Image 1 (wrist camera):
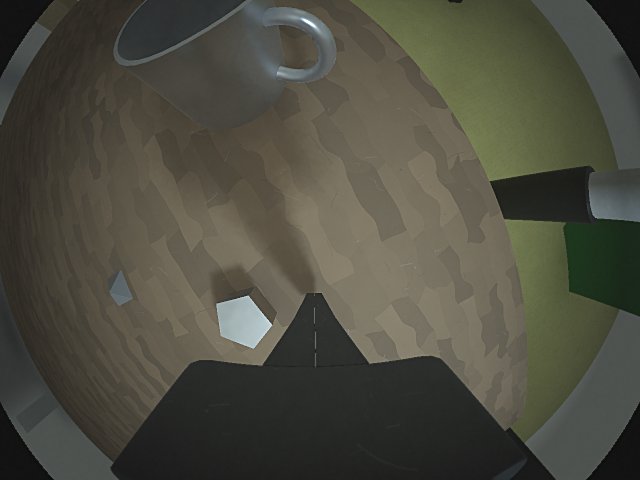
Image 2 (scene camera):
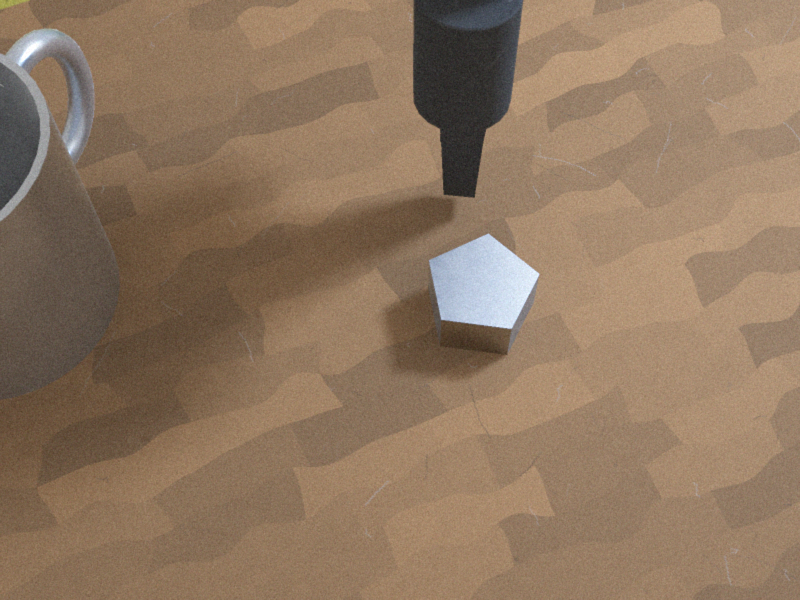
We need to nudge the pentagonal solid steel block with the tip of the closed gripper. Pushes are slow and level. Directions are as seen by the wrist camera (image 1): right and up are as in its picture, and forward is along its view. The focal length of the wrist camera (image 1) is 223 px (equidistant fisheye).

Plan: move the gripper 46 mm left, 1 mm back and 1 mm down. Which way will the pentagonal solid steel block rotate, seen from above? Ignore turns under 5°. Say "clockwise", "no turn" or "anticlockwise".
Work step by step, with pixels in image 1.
The push goes from (314, 300) to (249, 300).
In image 1, it goes mostly left.
The center of mass is at (245, 316).
The push's line passes above the center of mass.
Pushing left, above the center of mass, turns it counterclockwise.
Answer: anticlockwise

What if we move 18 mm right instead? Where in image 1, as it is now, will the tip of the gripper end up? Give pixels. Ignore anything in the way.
(340, 300)

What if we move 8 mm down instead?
(314, 311)

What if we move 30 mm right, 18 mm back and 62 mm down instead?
(356, 388)
